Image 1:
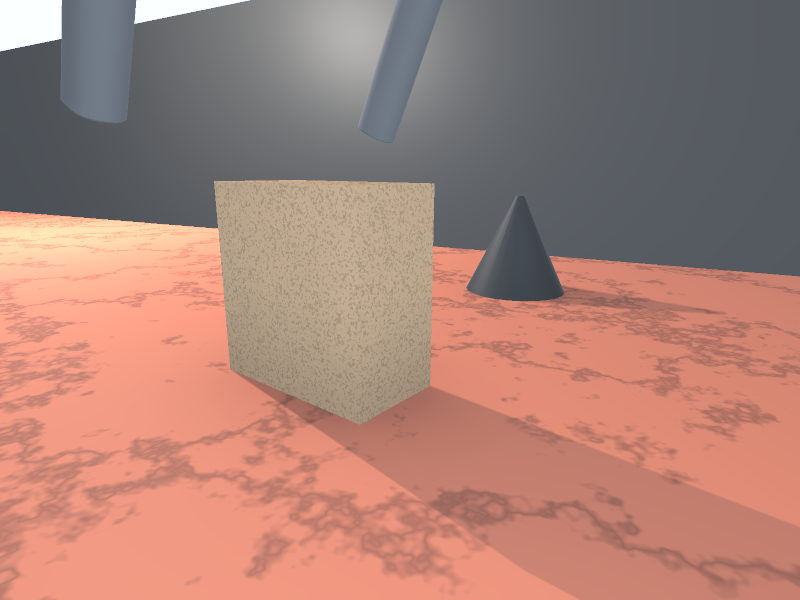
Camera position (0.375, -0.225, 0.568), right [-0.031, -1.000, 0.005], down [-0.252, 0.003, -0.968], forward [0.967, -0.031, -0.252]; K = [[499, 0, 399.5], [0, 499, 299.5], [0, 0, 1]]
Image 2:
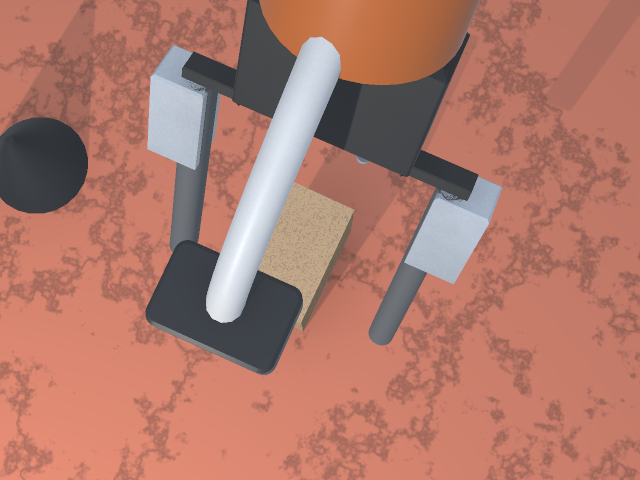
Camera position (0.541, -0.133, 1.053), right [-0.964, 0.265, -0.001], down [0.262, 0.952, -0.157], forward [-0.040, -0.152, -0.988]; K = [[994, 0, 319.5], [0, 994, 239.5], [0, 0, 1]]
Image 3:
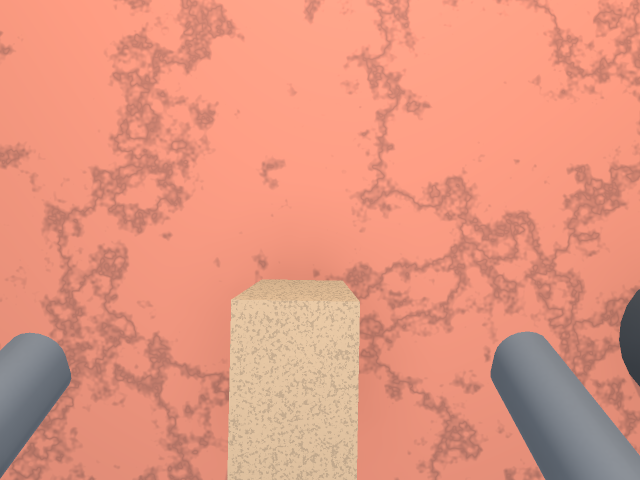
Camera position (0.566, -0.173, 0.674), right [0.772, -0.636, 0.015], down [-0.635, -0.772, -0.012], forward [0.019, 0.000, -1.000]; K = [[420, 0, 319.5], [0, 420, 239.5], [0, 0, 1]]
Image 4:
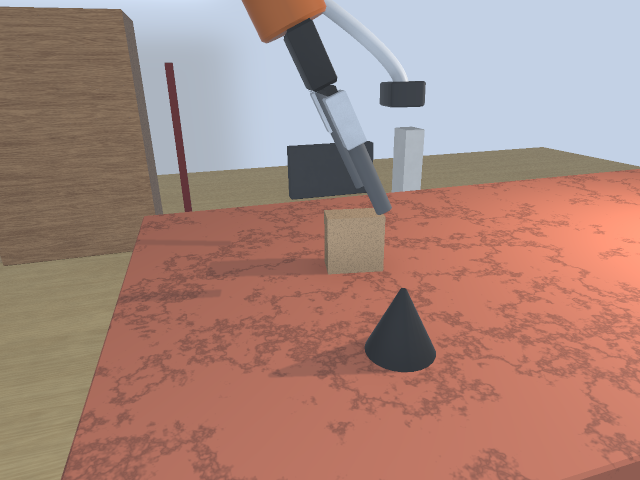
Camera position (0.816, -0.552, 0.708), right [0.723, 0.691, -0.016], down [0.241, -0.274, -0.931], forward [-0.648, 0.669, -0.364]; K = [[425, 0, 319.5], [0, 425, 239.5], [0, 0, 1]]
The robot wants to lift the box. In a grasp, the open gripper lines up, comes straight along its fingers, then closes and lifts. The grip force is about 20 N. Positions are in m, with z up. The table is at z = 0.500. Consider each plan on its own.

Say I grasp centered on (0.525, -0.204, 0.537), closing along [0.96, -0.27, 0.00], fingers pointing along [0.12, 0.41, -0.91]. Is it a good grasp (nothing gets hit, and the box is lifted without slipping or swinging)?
Yes.

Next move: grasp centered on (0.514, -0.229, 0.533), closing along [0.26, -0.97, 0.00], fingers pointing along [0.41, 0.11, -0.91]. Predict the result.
It slips out as the fingers close.

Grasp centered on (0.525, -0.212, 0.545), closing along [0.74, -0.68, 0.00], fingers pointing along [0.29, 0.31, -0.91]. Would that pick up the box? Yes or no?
Yes

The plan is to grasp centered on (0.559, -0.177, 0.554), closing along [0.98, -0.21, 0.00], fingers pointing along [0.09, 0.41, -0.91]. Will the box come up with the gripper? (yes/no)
no

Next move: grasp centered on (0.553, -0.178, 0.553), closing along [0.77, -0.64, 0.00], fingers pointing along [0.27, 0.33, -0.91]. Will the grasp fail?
No.

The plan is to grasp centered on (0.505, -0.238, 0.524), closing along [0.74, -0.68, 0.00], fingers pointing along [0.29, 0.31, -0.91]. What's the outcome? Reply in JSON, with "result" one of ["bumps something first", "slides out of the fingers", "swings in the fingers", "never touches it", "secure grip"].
{"result": "never touches it"}

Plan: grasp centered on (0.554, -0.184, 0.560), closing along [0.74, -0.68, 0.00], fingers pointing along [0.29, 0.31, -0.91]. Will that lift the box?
Yes

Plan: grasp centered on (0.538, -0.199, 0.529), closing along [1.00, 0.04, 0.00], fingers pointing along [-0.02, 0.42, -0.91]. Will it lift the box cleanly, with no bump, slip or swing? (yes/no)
yes

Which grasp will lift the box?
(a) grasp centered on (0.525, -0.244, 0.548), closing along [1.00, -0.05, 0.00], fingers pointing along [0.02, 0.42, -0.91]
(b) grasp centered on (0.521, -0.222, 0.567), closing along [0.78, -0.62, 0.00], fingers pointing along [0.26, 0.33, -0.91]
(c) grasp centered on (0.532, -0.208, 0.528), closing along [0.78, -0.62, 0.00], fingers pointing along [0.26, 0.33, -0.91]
(c)
